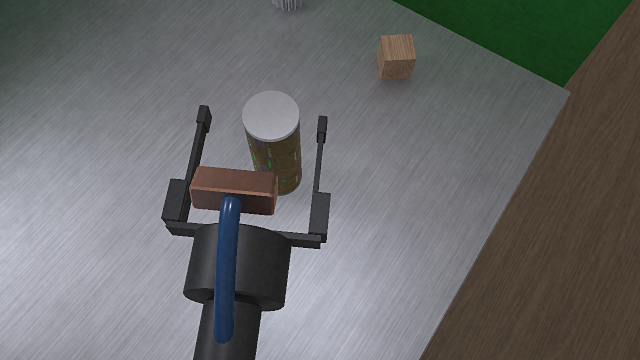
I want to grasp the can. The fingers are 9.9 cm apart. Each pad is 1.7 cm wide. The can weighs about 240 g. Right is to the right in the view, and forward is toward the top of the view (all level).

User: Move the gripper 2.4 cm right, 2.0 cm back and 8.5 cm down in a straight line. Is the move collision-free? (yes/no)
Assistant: yes
